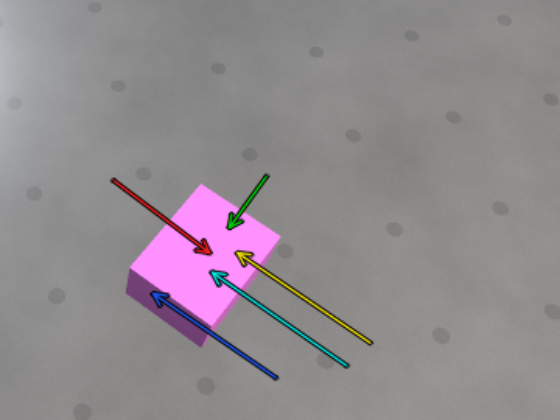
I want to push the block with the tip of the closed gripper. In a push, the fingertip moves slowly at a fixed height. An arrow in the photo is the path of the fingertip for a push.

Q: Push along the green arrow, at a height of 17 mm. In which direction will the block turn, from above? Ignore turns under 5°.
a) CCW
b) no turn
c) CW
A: b
